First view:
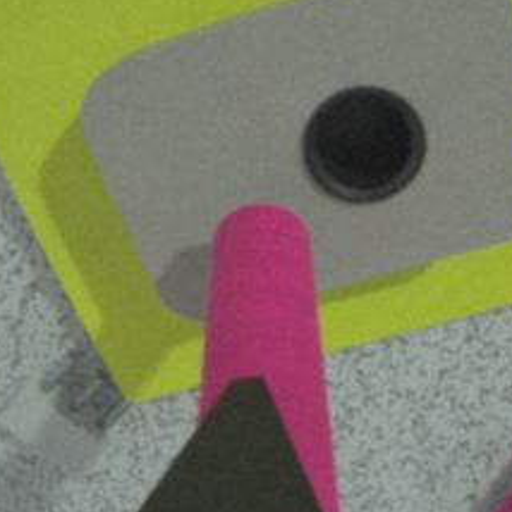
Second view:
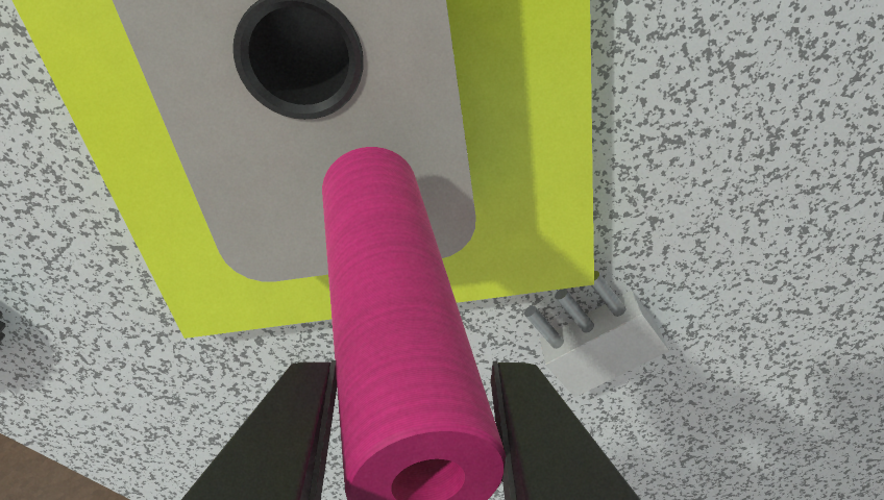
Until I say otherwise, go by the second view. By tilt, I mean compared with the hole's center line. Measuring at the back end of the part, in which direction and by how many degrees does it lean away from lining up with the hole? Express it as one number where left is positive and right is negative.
-8.8°
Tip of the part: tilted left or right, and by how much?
Left by 8.8°
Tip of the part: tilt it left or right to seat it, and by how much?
Right by 8.8°
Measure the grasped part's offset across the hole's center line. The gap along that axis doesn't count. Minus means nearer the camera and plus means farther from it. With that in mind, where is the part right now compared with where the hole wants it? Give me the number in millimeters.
+19.1 mm
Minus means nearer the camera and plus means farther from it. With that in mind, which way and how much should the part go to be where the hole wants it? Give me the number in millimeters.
-19.1 mm
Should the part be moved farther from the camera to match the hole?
No
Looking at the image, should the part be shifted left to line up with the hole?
Yes
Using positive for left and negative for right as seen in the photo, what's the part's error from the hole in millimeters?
-21.8 mm
